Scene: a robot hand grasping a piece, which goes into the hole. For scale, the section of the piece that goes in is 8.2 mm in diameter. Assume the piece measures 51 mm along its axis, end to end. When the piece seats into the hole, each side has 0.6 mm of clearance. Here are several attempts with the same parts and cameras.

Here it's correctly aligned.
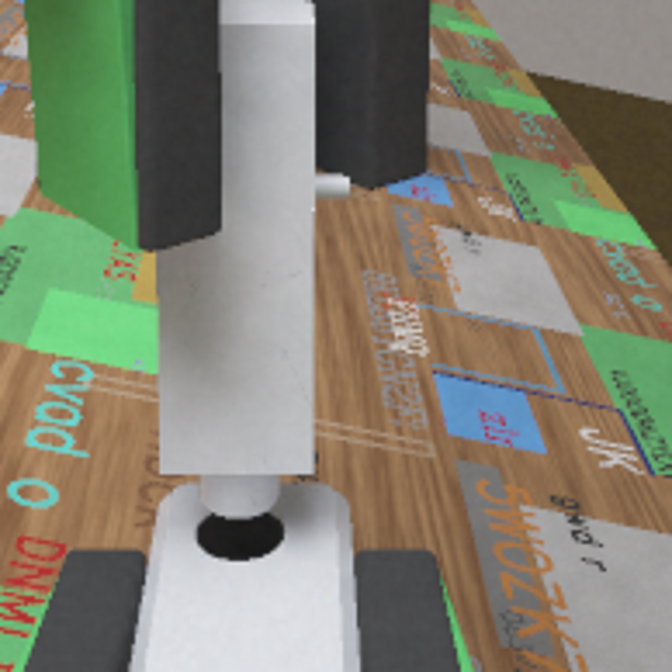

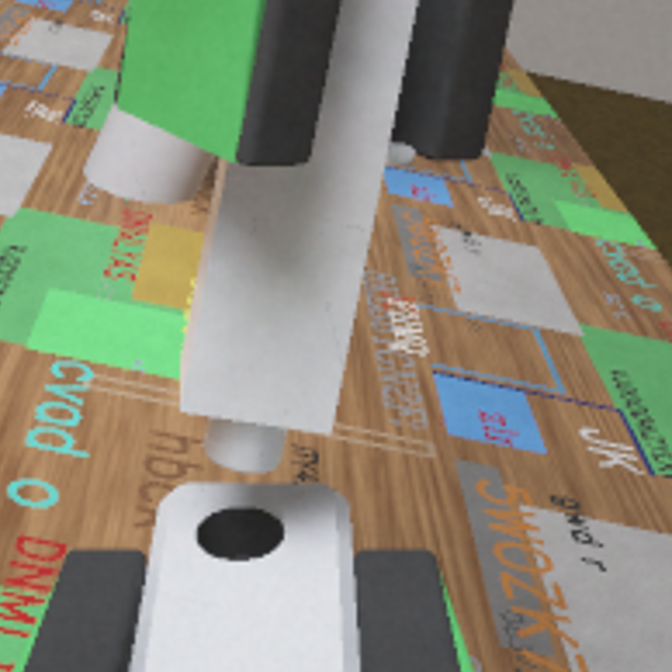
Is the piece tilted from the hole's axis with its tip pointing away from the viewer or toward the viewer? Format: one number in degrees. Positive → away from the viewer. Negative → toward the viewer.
-5.3
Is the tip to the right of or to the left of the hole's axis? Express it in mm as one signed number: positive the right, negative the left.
+0.3
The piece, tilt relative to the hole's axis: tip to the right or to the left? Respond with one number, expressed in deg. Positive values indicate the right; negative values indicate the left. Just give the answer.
-11.2
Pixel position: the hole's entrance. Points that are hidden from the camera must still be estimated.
(239, 533)
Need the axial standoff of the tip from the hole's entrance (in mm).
9.0 mm

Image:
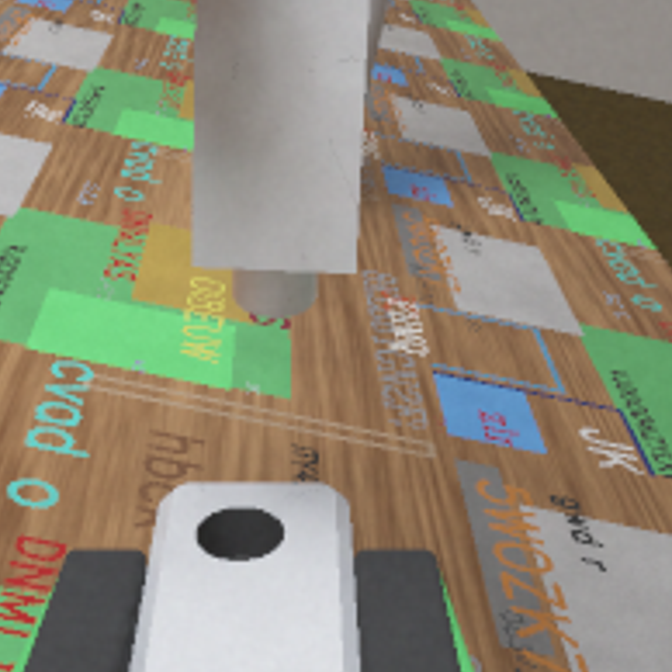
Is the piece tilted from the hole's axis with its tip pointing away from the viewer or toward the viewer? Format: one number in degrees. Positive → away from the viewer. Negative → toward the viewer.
+5.2
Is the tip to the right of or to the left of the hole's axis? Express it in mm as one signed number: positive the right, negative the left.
+3.5
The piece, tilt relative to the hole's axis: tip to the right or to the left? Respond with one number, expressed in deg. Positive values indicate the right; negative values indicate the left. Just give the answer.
-1.7
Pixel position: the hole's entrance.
(239, 533)
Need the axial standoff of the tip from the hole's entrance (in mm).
27.9 mm

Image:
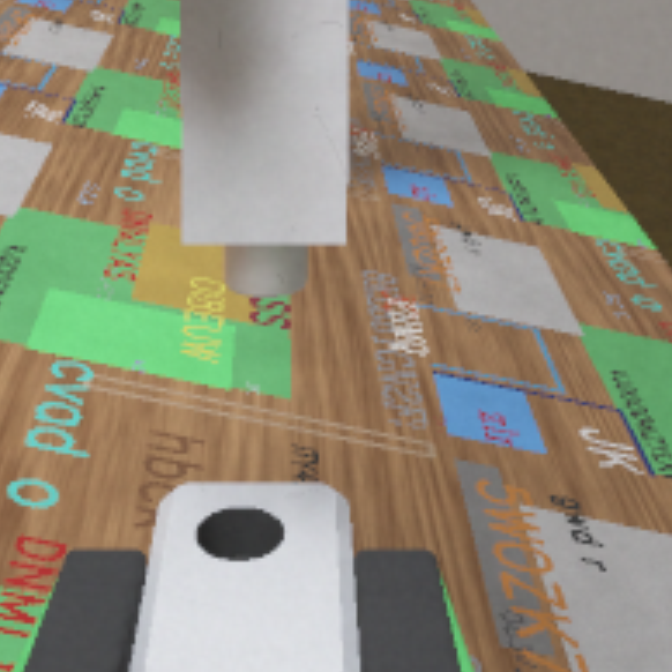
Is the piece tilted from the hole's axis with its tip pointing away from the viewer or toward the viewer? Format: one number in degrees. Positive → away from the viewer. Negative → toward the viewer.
-1.3
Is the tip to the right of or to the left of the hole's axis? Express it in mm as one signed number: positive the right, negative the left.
+2.7
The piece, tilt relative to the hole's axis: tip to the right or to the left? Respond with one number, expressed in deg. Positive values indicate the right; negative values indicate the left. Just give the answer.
-0.2
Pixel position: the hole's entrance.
(239, 533)
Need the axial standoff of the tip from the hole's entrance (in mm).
29.5 mm

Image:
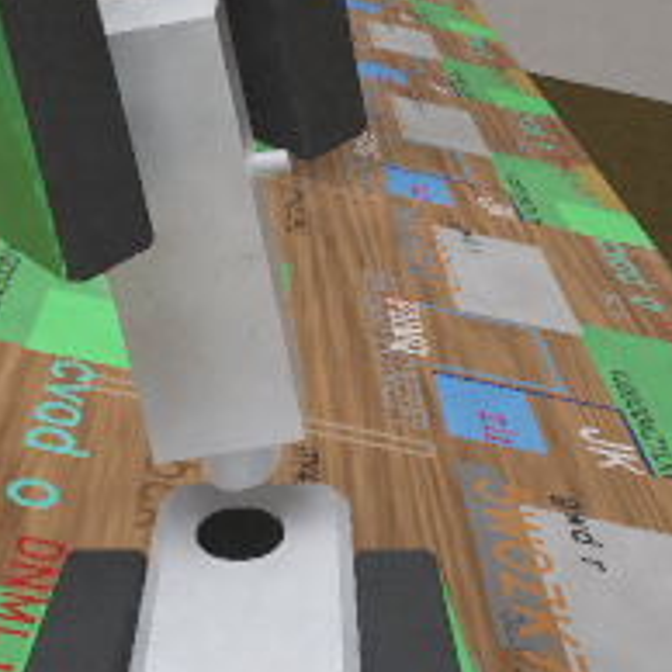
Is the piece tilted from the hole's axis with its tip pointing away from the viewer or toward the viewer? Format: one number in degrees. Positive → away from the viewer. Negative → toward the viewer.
+7.2
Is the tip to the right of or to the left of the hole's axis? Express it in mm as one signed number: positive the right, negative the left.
+0.3
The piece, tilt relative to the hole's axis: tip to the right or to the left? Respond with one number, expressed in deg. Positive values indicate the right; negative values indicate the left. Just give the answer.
+10.7
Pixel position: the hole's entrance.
(239, 533)
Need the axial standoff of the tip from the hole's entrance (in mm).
7.0 mm

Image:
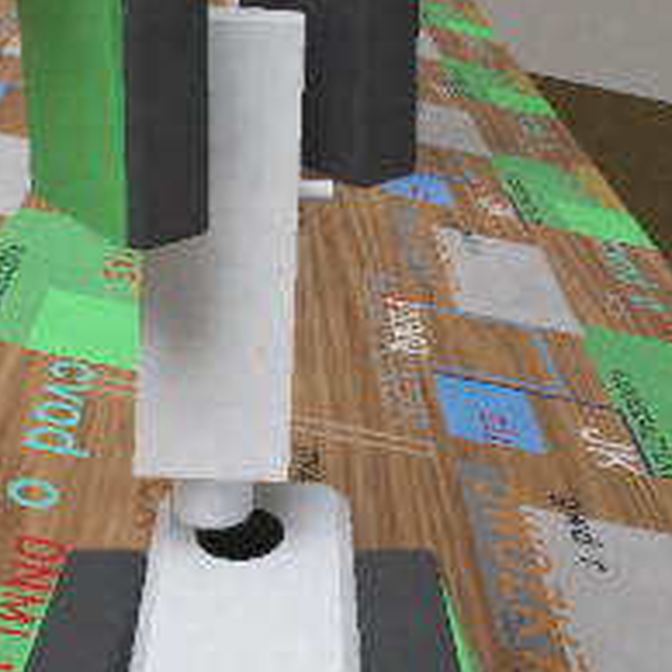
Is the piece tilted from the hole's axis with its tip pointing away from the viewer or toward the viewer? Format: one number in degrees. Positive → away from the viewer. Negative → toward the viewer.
-6.5
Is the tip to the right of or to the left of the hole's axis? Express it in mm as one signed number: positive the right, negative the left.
-2.8
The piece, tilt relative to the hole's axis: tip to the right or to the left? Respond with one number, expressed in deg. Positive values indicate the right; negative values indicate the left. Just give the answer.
-2.5
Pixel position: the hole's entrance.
(239, 533)
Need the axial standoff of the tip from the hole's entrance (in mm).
3.3 mm

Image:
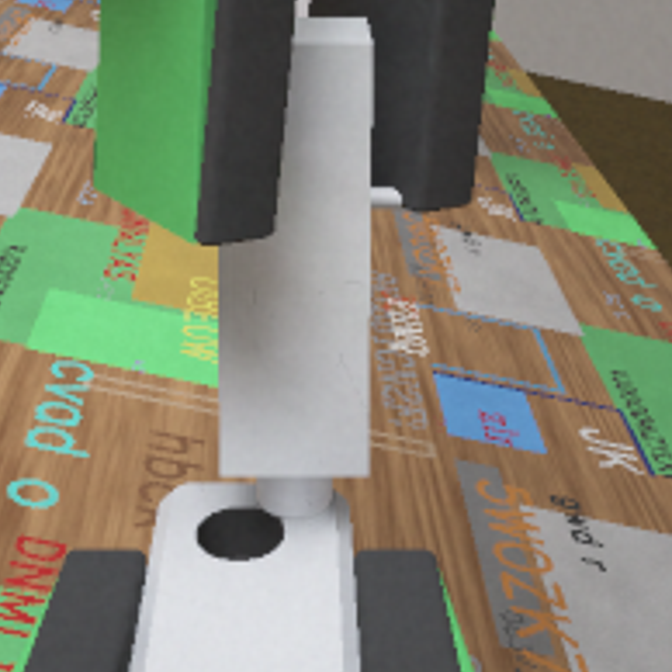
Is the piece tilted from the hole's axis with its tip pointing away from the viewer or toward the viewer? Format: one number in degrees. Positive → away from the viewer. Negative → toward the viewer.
0.0
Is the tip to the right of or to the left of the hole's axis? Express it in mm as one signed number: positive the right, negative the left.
+5.7
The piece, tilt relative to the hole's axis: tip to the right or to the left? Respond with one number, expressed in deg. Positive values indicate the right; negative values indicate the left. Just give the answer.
0.0
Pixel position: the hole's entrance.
(239, 533)
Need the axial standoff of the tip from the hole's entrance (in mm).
1.3 mm

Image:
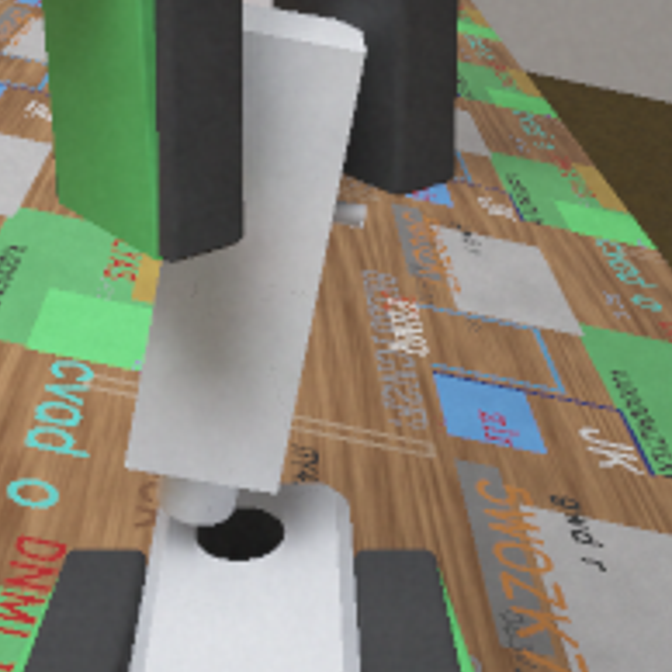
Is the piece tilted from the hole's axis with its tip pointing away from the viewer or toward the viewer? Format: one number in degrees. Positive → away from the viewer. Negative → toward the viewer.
+1.0
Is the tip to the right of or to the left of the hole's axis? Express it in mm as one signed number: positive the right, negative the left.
-4.6
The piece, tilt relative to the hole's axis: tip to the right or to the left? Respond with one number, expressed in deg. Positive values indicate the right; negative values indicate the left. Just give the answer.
-10.5
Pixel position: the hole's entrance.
(239, 533)
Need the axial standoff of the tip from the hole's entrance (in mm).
4.2 mm
